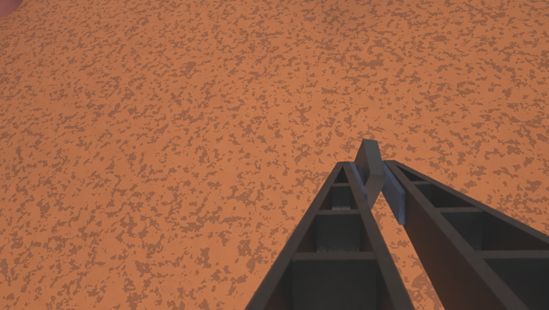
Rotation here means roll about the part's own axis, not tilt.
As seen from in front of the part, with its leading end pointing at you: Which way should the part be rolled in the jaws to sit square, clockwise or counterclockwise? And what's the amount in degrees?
clockwise, 14°
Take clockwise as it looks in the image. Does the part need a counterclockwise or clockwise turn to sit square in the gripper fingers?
counterclockwise
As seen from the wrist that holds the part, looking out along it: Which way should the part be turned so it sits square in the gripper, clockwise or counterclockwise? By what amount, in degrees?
counterclockwise, 14°
